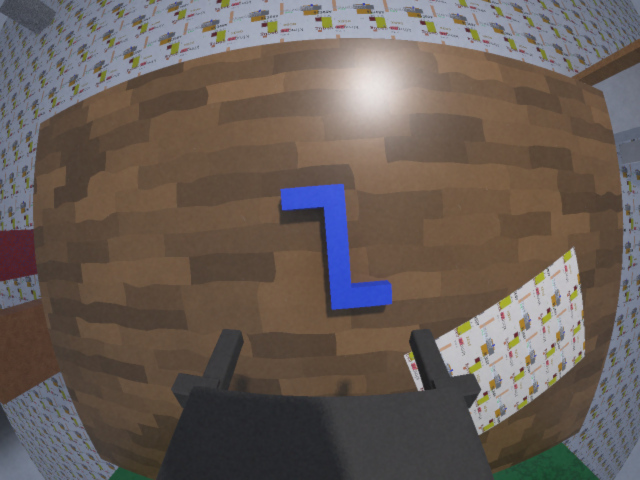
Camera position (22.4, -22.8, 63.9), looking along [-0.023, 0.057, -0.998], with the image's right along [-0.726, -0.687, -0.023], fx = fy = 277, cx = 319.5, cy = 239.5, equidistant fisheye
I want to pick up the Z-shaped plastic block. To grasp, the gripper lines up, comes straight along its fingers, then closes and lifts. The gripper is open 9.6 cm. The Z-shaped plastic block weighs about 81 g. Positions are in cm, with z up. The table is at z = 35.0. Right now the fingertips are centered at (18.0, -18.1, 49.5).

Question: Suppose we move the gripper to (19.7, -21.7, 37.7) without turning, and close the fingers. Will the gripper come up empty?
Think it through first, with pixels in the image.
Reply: Open fingertips: (288, 251) and (388, 251)
Their height above the table: 2.7 cm
Way in: clear.
Between the pads: nothing. They close 0.5 cm short of it.
Answer: Yes
